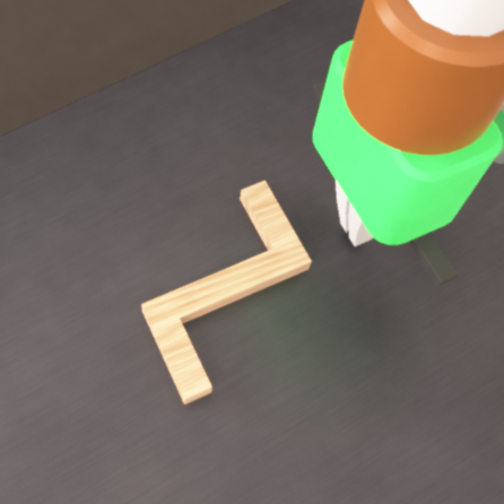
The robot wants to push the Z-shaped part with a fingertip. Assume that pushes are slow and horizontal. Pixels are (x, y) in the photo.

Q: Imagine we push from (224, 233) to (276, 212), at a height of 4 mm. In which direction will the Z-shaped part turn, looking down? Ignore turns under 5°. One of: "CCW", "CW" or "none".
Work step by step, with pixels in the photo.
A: In the photo, it goes mostly right.
The center of mass is at (227, 286).
The push's line passes above the center of mass.
Pushing right, above the center of mass, turns it clockwise.
Answer: CW
